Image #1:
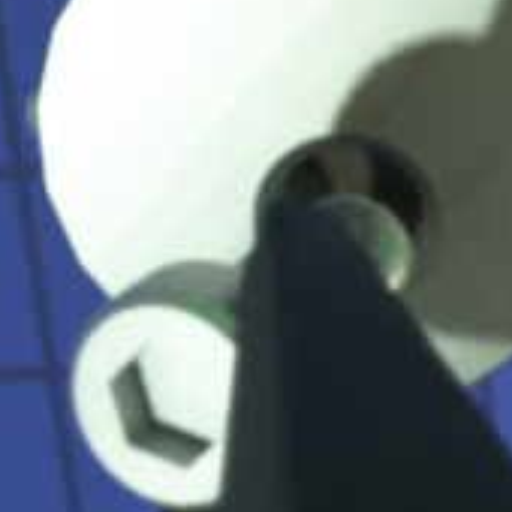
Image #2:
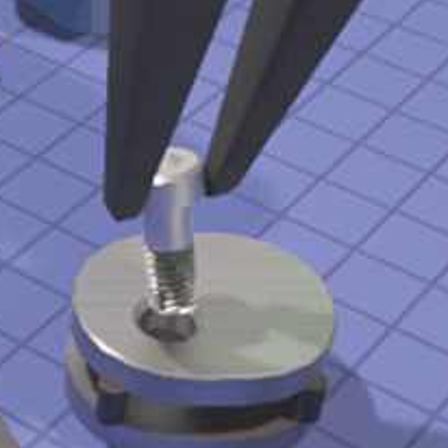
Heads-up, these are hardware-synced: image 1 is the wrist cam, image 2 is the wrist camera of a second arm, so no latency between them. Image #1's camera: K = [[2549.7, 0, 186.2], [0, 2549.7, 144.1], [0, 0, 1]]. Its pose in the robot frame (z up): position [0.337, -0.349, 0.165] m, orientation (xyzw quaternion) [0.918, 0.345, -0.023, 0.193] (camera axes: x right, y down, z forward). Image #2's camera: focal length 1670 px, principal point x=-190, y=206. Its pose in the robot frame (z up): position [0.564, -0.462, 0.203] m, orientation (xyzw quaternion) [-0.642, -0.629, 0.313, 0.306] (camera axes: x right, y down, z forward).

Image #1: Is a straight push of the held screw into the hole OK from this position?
No. Tilt the held screw's tail end 16 deg right, pivoting on its tip. Move the held screw 1.0 mm left. Then guide it straight in.
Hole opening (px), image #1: x=346, y=223
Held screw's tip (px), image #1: x=354, y=255
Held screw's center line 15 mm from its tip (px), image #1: x=249, y=339
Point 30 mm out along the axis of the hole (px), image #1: x=276, y=441
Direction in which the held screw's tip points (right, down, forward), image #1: [0.44, -0.27, 0.86]
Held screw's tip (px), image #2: x=174, y=303
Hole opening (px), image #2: x=168, y=318
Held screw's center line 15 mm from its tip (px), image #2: x=166, y=220
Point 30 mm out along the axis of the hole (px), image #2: x=191, y=170
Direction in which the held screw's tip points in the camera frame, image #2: [0.17, 0.90, 0.40]
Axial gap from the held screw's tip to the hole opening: 4.0 mm
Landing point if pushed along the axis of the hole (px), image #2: x=171, y=322
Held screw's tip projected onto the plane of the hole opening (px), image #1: x=361, y=230
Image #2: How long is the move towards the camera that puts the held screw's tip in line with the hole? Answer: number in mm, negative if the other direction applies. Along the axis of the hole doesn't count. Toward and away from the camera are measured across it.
-0.9
